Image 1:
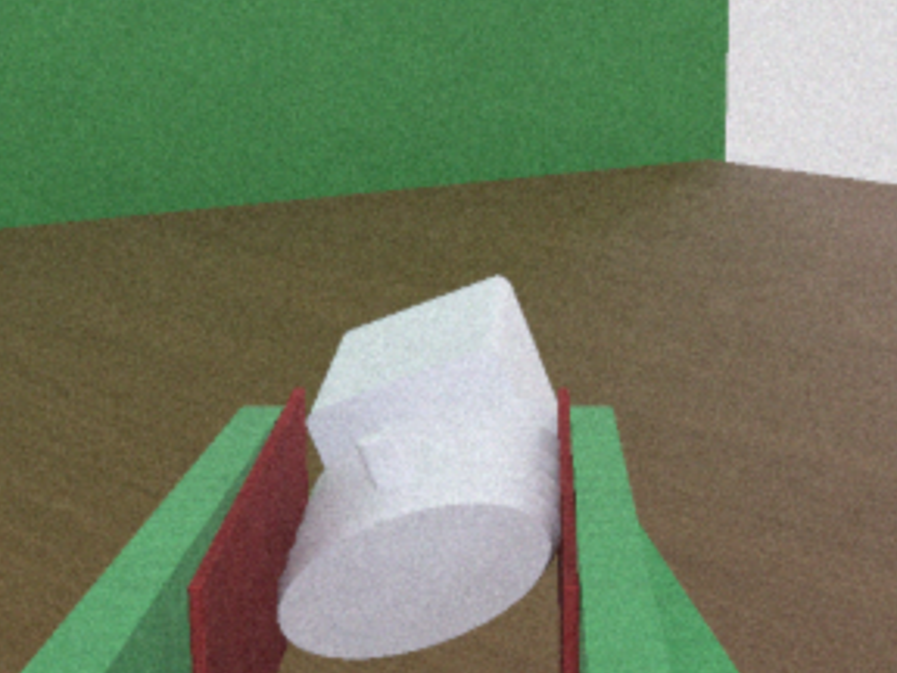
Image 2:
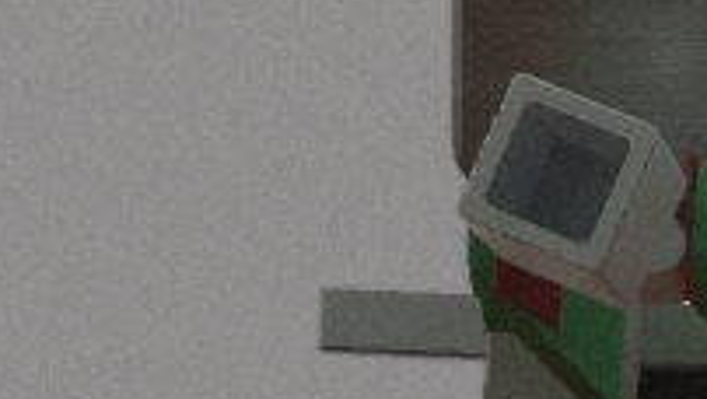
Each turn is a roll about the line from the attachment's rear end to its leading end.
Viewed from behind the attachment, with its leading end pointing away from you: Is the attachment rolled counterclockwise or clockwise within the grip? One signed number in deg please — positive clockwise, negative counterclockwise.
-21.1

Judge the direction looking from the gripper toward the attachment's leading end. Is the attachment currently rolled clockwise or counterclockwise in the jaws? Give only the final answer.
counterclockwise

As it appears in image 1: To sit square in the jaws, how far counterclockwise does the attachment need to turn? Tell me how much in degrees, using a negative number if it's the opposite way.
-21.1

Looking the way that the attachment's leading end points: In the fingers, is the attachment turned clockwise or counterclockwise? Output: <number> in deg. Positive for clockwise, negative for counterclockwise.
-21.1
